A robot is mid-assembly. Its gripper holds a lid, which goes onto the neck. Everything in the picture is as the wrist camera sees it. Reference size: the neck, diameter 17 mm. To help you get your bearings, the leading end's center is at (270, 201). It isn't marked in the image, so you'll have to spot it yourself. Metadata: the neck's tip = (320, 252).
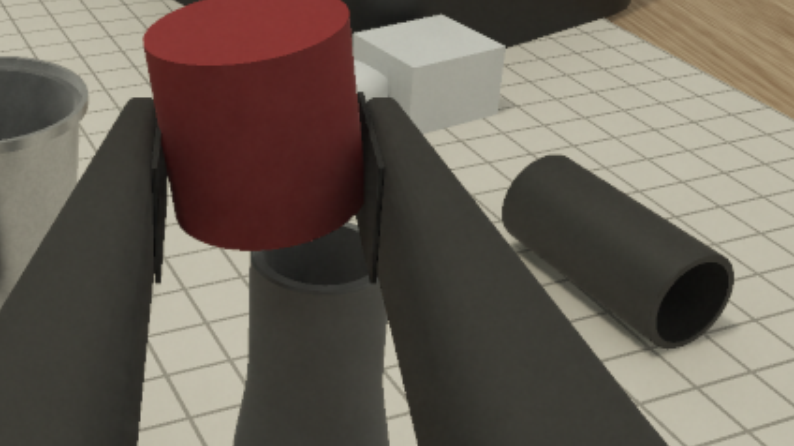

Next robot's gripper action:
Tilt the lid's tail end 8.5° right, pivoting on its leading end. Shift the lid 6 mm right and 11 mm to the far side. Then guide it straight on.
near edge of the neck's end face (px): (320, 292)
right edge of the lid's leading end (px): (367, 192)
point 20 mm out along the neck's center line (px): (328, 100)
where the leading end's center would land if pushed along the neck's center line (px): (268, 302)
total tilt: 8.5°
